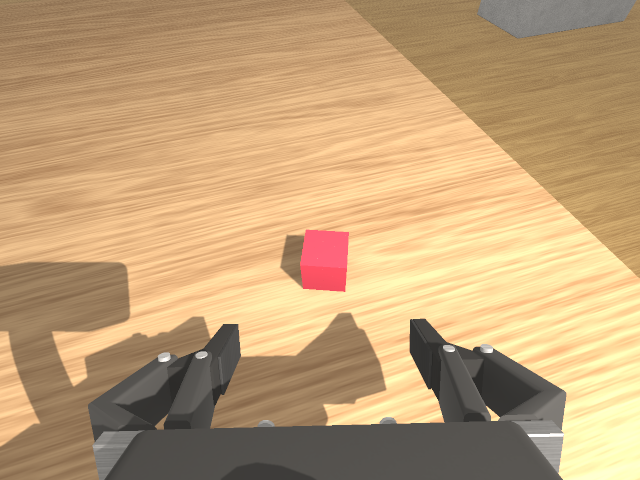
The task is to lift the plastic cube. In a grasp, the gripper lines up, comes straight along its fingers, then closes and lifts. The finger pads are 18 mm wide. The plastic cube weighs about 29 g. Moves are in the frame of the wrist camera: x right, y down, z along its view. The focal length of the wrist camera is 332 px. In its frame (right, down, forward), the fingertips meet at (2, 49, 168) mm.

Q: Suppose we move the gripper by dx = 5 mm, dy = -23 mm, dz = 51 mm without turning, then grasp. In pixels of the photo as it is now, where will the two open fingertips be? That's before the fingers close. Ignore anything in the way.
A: (266, 281) and (396, 278)

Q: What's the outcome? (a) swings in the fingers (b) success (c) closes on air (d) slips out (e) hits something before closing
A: c

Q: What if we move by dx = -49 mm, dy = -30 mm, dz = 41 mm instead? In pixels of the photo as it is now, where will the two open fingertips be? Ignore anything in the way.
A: (178, 273) and (314, 269)

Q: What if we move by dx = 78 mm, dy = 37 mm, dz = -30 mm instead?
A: (409, 450) and (617, 445)
